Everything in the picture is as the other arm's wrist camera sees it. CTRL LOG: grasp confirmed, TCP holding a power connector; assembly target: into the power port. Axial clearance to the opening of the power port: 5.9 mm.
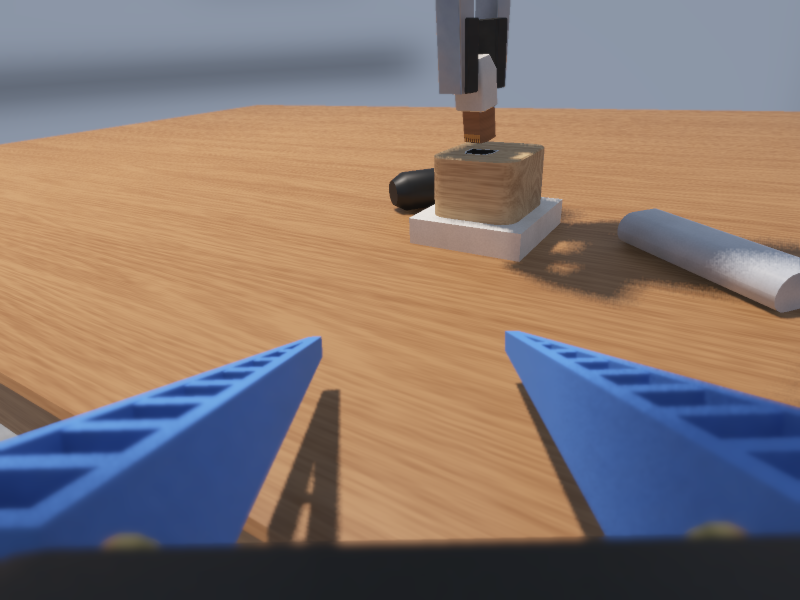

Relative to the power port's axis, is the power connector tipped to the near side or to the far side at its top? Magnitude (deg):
Near side, 8.5 deg
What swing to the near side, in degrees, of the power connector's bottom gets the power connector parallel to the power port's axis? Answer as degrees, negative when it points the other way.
8.5
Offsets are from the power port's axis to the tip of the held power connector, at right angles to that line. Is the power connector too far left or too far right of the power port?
left
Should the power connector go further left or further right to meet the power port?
right
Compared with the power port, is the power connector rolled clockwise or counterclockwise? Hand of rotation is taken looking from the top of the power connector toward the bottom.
Clockwise
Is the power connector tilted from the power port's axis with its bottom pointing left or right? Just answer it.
Right
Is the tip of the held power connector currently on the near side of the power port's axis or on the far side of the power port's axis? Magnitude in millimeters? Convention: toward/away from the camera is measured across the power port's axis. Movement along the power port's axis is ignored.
Can't tell exactly from this view: probably between 8 mm to the near side and 4 mm to the far side. I'd look again from closer, or from another side.
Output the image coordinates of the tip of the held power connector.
(478, 139)
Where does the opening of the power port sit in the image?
(480, 151)
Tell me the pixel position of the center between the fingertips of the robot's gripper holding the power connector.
(473, 90)
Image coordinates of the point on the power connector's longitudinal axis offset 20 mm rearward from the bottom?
(475, 95)
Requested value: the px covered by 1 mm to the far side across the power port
0.4
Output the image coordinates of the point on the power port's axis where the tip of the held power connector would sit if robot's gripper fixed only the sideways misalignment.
(480, 139)
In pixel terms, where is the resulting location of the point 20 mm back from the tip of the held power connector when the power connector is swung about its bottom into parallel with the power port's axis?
(479, 94)
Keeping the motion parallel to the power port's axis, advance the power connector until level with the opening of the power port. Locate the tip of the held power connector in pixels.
(478, 152)
